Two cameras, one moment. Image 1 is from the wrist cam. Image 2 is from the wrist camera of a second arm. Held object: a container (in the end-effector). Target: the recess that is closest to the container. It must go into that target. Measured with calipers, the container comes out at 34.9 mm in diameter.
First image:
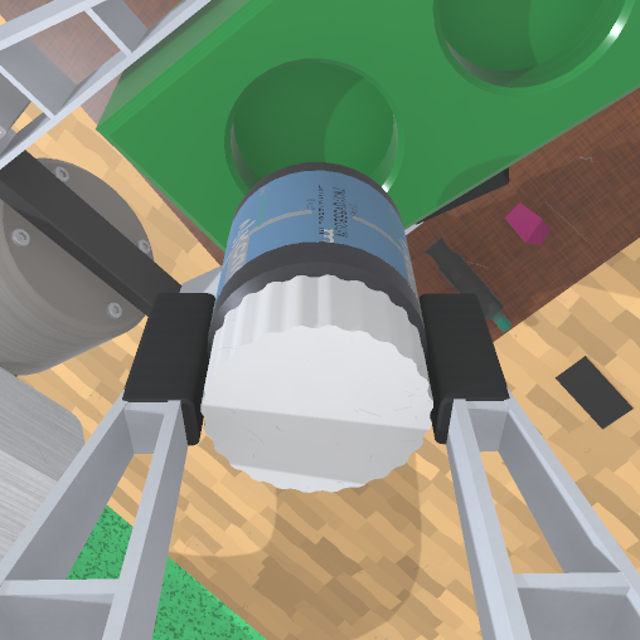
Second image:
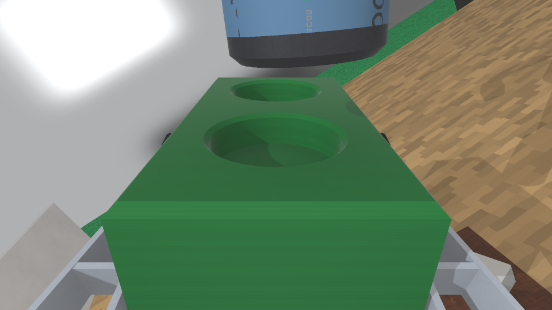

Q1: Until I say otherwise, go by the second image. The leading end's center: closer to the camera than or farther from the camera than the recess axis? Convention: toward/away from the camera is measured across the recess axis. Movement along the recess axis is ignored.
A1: Closer

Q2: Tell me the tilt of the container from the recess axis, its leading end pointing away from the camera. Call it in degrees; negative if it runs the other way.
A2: -1

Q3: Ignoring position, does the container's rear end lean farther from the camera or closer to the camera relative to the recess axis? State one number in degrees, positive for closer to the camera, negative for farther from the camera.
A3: -1

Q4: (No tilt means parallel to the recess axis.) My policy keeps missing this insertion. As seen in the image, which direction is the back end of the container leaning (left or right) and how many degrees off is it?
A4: Left, 5 degrees

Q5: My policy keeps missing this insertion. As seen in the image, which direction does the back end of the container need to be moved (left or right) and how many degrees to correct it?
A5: Right, 5 degrees
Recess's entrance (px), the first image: (315, 149)
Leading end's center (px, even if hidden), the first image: (317, 239)
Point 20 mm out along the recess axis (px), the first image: (317, 197)
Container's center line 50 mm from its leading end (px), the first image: (317, 410)
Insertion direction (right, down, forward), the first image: [-0.05, -0.68, 0.73]
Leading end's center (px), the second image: (306, 56)
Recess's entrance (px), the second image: (275, 134)
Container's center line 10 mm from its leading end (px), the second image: (304, 8)
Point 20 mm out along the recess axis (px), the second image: (275, 58)
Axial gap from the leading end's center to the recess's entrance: 21.2 mm
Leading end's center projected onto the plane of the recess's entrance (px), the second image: (302, 141)
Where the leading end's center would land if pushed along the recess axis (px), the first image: (315, 185)
